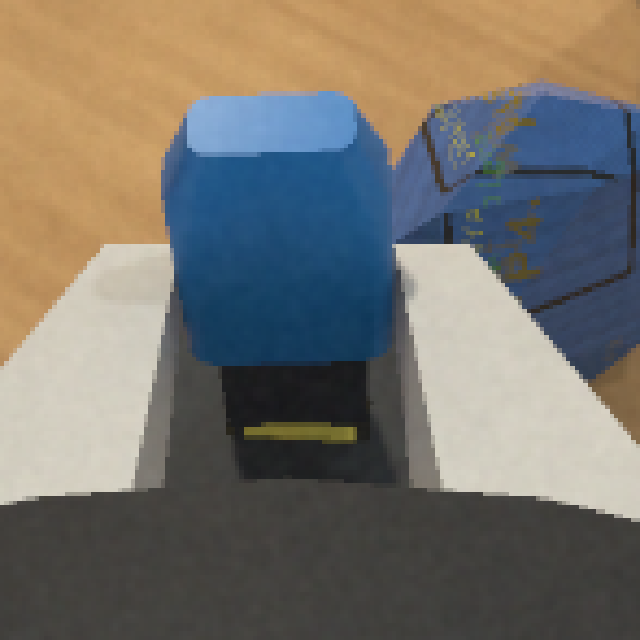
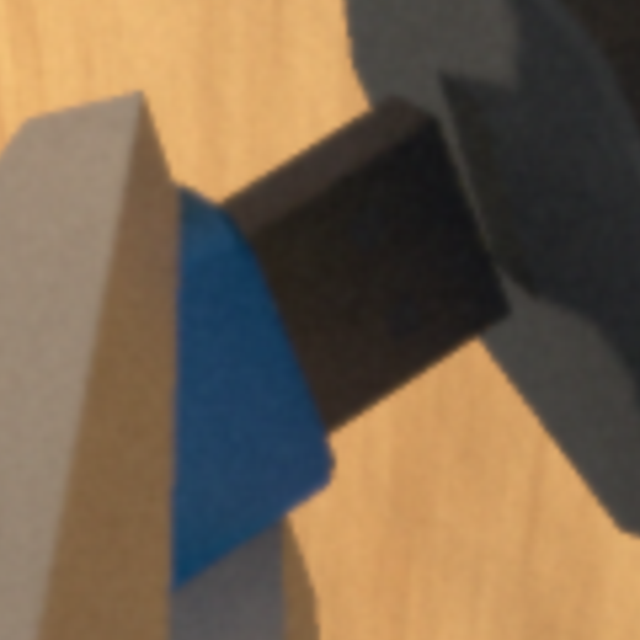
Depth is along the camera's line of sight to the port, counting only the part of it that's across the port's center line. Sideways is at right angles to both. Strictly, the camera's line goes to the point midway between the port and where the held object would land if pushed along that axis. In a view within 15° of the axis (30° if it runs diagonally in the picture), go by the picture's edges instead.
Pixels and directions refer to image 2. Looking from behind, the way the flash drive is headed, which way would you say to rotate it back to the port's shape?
Clockwise.
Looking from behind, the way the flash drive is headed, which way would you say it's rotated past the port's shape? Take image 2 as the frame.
Counterclockwise.
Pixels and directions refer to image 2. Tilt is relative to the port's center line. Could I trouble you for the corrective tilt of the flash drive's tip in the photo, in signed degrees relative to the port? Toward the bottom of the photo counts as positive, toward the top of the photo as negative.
+5°
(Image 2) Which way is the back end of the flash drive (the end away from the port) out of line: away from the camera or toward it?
Toward it
